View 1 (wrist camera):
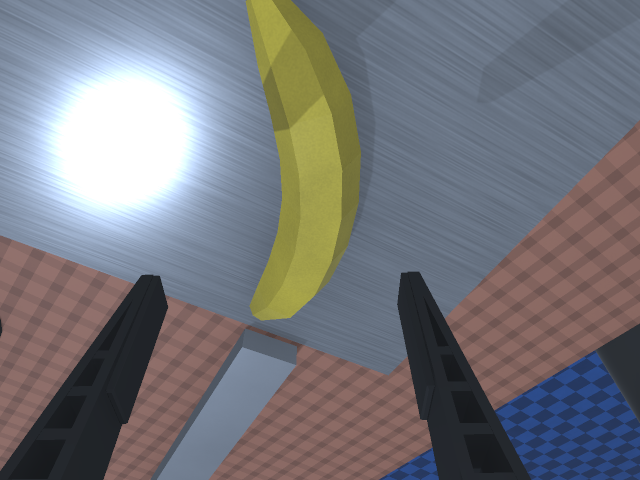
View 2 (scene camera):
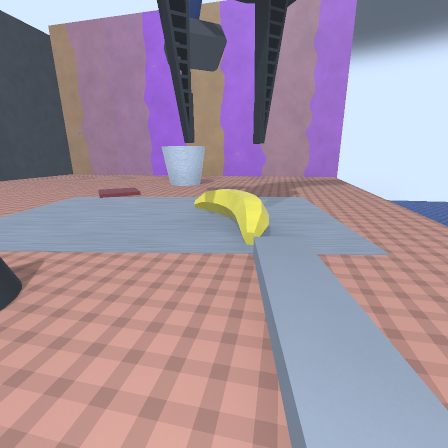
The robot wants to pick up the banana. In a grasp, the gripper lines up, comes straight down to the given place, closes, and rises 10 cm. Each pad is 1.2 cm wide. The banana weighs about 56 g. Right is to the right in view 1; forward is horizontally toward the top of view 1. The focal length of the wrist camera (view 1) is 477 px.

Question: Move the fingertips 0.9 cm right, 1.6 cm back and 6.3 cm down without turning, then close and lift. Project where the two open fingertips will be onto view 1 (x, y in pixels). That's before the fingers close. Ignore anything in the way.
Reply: (235, 215) and (395, 213)

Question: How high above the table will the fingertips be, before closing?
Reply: 0.7 cm

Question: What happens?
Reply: It's held firmly, and lifts cleanly.

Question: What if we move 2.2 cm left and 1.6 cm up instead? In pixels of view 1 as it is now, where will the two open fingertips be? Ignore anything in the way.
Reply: (60, 335) and (320, 332)

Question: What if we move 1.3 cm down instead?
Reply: (175, 261) and (392, 258)
